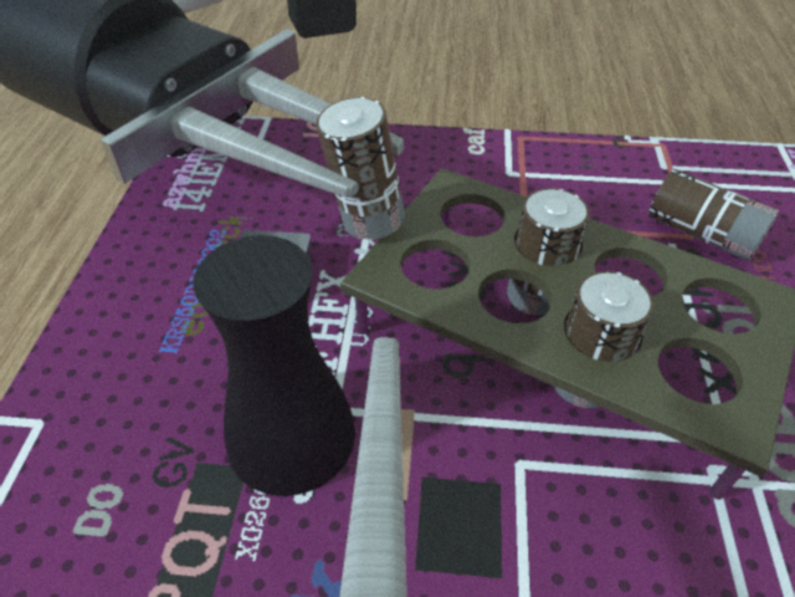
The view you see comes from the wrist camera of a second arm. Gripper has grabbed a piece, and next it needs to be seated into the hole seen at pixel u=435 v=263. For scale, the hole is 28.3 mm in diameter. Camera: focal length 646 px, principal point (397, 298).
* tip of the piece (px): (374, 218)
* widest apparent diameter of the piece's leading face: 62 px
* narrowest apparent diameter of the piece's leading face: 41 px
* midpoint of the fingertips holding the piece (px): (378, 168)
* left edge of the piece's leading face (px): (343, 221)
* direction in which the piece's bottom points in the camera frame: [0.14, 0.64, 0.76]
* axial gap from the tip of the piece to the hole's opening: 0.43 cm
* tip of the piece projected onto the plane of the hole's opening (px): (374, 226)
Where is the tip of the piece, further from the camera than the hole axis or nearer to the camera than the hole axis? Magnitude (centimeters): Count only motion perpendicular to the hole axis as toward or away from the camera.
further, 2.22 cm
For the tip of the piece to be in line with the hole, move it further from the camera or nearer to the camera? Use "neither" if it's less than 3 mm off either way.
nearer
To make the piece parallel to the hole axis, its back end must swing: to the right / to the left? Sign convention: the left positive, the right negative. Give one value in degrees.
-8
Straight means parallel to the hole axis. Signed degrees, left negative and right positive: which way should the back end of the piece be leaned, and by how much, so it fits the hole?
+8°
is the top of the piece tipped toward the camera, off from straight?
yes
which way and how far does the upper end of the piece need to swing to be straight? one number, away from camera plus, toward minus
+2°
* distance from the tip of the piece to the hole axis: 3.37 cm
